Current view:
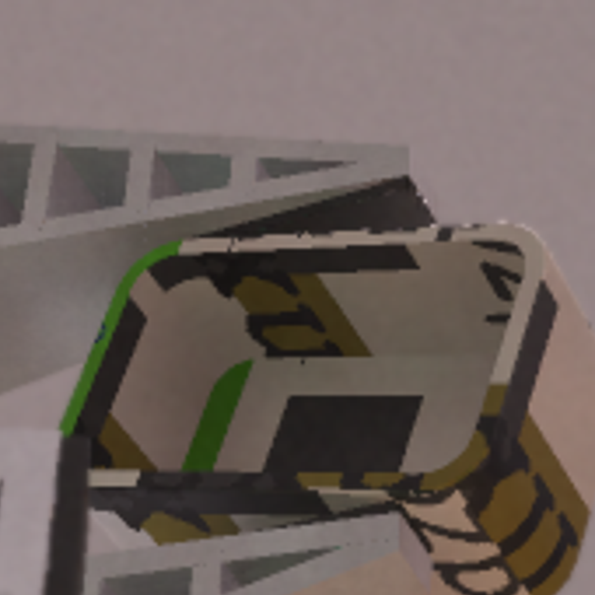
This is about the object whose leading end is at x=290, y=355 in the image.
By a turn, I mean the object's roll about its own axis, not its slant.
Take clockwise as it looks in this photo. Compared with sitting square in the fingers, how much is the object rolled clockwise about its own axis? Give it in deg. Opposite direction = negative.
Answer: 16
